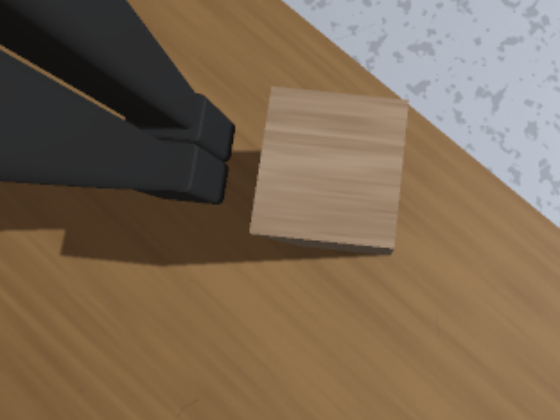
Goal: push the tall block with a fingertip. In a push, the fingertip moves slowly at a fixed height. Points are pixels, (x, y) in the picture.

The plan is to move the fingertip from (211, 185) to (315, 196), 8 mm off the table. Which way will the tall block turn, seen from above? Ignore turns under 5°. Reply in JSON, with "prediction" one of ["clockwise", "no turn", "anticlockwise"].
{"prediction": "no turn"}
